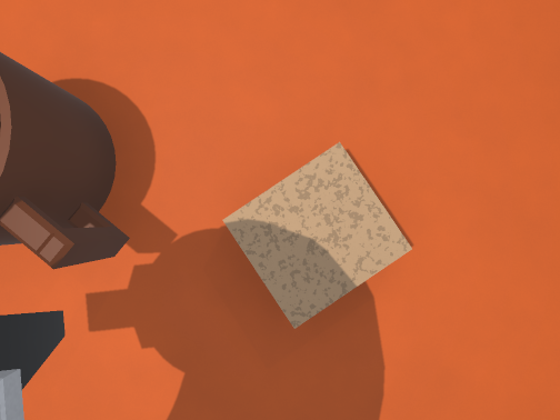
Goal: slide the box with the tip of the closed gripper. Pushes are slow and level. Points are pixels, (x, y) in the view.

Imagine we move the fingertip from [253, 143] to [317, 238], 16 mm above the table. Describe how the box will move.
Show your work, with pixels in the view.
In the view, it goes mostly down.
The center of mass is at [315, 233].
The push's line passes through the center of mass.
Pushing down, through the center of mass, slides it with almost no turn.
Answer: It slides along with almost no turn.
